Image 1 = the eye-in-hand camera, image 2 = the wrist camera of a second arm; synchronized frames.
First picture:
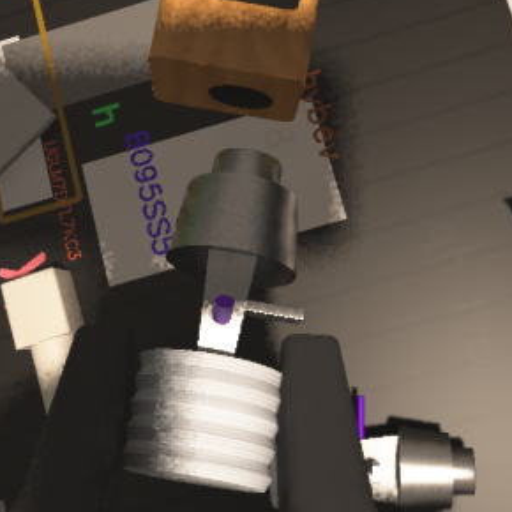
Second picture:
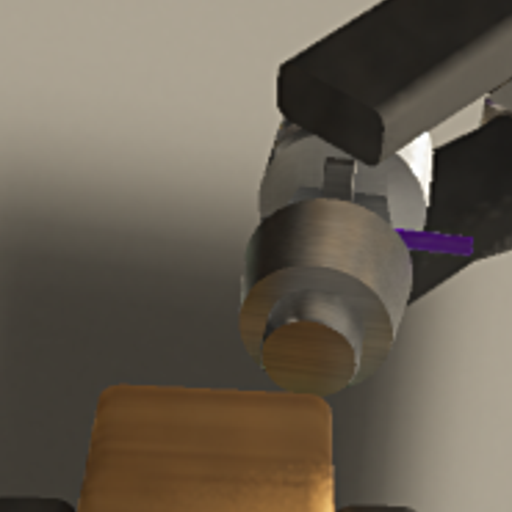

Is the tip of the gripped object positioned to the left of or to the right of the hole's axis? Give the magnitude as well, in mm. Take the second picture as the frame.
right, 11 mm

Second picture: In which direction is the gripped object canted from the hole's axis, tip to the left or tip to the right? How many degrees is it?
left, 7.6°

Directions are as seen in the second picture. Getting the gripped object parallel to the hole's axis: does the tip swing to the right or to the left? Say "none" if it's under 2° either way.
right

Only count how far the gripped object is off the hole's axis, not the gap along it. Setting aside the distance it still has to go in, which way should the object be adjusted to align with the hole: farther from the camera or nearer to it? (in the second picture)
Farther

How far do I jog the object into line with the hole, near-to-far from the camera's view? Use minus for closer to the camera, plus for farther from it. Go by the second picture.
+3 mm

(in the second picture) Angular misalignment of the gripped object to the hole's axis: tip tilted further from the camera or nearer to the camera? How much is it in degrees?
nearer, 0.4°

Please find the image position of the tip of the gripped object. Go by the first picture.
(248, 161)

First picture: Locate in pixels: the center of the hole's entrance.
(240, 97)

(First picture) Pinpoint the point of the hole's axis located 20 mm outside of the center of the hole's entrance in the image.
(219, 216)

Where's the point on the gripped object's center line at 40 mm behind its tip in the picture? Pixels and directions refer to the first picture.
(199, 442)

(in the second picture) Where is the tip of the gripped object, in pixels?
(308, 359)

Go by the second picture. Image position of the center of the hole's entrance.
(195, 465)

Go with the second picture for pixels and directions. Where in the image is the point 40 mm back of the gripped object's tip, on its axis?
(350, 167)

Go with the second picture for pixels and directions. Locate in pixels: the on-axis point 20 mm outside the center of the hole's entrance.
(207, 338)

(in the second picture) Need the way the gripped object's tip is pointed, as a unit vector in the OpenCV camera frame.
[-0.17, 0.54, -0.82]

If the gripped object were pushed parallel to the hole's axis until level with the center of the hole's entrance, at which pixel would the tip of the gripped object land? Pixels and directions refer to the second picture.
(309, 447)

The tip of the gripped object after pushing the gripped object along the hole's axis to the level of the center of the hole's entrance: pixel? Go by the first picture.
(262, 78)
